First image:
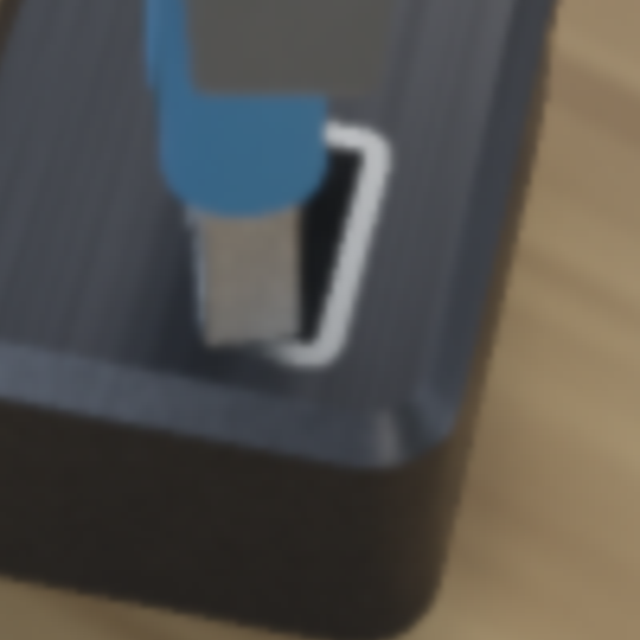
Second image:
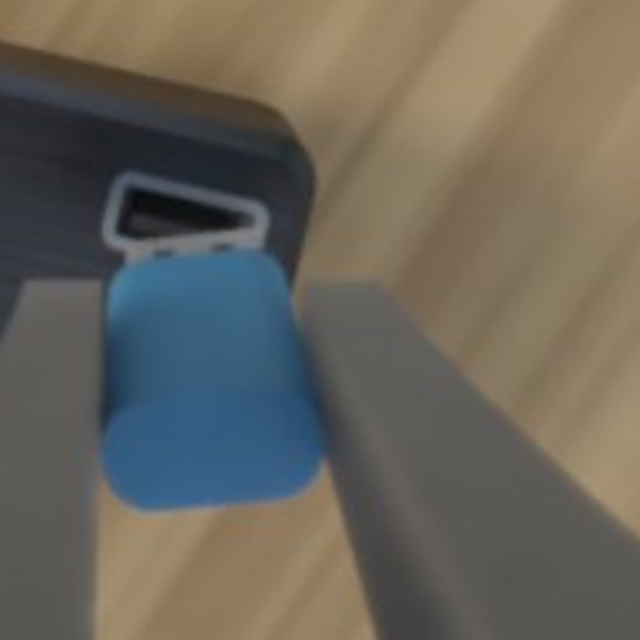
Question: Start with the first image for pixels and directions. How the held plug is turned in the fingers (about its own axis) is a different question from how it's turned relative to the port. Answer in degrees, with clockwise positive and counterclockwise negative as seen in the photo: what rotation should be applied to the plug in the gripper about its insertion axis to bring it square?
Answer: +6°
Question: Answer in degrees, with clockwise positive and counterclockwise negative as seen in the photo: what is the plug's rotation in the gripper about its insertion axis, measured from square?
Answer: -6°
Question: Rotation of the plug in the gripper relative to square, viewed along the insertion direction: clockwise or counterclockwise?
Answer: Counterclockwise
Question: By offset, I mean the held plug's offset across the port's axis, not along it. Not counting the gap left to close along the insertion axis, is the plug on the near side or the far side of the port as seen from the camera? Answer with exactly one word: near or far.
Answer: near
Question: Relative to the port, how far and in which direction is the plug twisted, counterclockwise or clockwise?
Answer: It's twisted 20° counterclockwise.
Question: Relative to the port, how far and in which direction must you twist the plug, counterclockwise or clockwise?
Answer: Twist it 20° clockwise.
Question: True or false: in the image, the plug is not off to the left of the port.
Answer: False
